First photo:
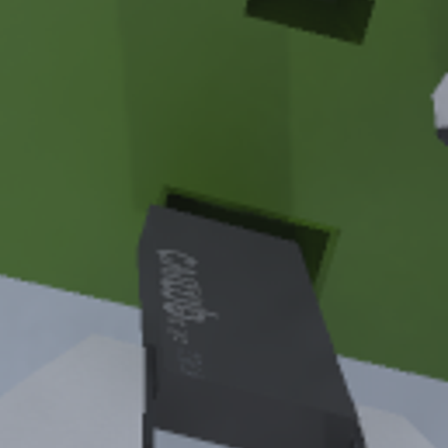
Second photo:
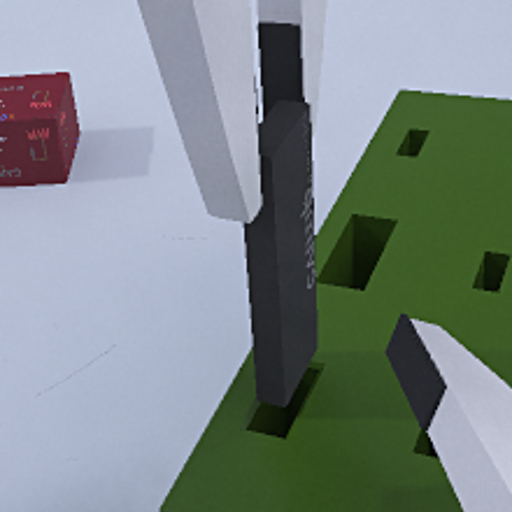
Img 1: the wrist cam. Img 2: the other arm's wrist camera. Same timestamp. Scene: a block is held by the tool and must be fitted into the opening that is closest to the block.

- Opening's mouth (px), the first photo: (241,244)
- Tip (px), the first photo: (217,245)
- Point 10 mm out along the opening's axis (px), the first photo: (247,273)
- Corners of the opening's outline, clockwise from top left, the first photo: (168,194), (331,234), (313,293), (151,254)
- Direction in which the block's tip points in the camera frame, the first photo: [-0.03, -0.36, 0.93]
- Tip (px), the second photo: (288,373)
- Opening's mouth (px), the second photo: (283,395)
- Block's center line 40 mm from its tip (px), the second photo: (278,178)
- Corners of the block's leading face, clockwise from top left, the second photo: (290,340), (318,346), (285,407), (257,400)
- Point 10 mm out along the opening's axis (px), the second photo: (280,351)
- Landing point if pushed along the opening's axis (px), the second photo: (289,384)
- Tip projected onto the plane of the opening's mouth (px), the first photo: (216,238)

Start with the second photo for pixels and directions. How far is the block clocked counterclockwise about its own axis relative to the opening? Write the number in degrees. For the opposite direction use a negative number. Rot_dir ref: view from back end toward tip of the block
-1

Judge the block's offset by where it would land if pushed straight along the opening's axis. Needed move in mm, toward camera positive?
2.7 mm

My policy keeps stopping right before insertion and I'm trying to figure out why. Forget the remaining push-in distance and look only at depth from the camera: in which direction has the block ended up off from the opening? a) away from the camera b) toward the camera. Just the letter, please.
a

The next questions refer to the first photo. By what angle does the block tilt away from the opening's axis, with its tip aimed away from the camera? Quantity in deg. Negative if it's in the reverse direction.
0
